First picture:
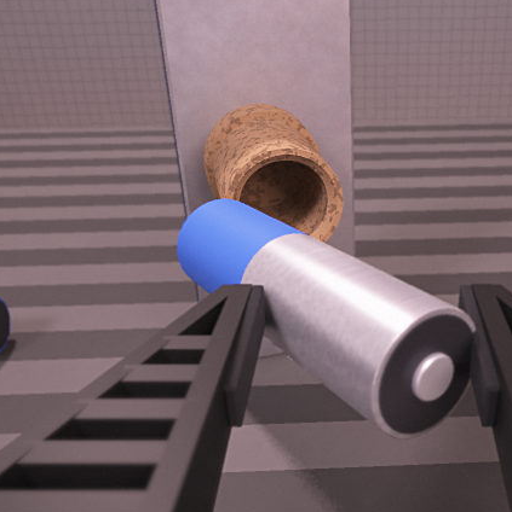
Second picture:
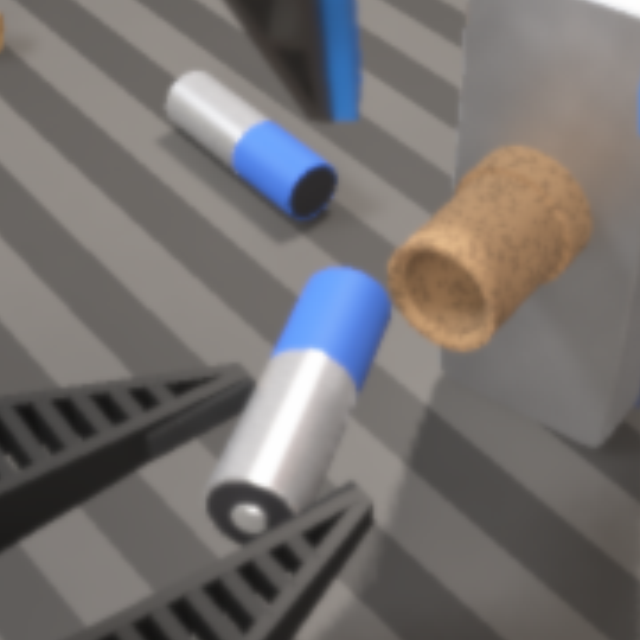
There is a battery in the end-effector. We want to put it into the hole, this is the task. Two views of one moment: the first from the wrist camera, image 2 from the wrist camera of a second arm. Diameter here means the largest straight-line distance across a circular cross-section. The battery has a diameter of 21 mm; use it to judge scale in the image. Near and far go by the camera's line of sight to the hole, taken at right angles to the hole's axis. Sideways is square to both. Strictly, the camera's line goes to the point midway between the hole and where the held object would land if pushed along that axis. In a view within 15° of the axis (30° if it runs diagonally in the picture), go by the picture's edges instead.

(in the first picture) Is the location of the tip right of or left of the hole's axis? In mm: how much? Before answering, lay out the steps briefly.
Tip at [221, 243], hole at [285, 206]
Gap along the axis ≈ 11.9 mm
Pushed straight in, it lands at [216, 224]
Its miss has a component of 71.2 px left
Scale that way ≈ 4.08 px/mm
Offset = 71.2 / 4.08 = 17.5 mm
Final answer: 17.5 mm left
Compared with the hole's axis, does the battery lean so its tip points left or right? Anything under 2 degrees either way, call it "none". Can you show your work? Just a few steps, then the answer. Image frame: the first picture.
Tip at [221, 243]
50 mm back along its center line: [349, 324]
If it were straight, that would be at [252, 367]
The difference has a component of 106.0 px right
At about 6.15 px/mm, that's 106.0 / 6.15 = 17.2 mm
Its back end leans asin(17.2 / 50) = 20° that way, so its tip points left
Final answer: Left
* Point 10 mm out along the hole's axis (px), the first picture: [293, 221]
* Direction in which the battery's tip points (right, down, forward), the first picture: [-0.60, -0.30, 0.74]
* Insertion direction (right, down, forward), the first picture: [-0.29, -0.43, 0.86]
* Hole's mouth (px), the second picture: [439, 297]
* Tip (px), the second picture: [348, 303]
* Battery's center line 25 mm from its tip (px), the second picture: [317, 371]
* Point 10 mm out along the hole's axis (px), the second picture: [415, 321]
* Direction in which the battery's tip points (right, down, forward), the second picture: [0.27, -0.53, 0.80]
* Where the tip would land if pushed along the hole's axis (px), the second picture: [377, 276]
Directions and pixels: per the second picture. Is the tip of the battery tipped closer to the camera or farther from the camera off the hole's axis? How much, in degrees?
13 degrees farther
